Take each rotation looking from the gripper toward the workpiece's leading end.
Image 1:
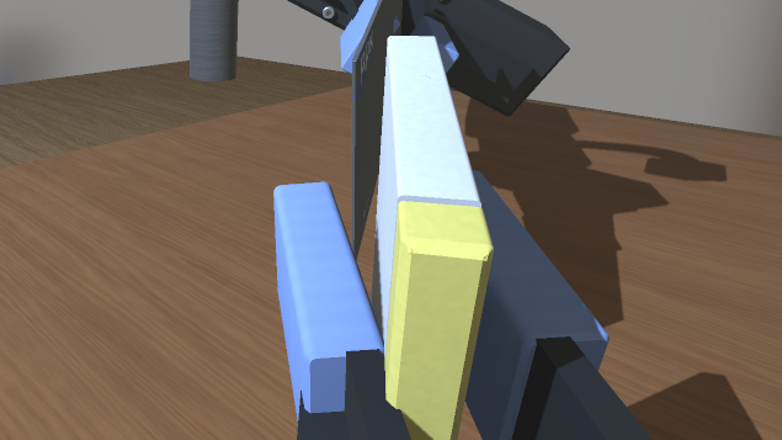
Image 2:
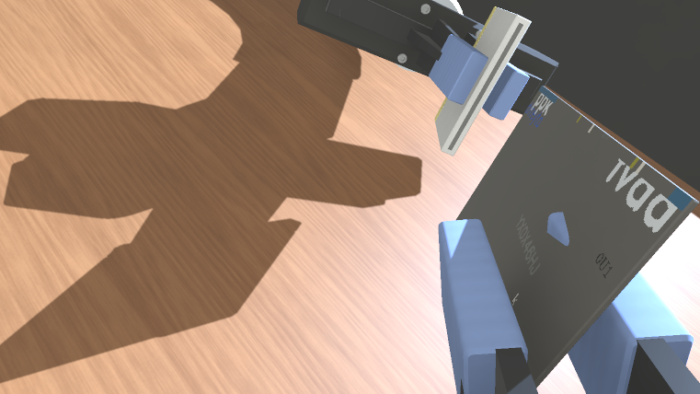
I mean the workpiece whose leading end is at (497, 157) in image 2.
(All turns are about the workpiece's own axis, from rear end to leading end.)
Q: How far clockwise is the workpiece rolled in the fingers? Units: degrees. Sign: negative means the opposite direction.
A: 32
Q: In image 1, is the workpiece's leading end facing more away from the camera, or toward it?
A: toward
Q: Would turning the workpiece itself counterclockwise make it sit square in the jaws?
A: yes
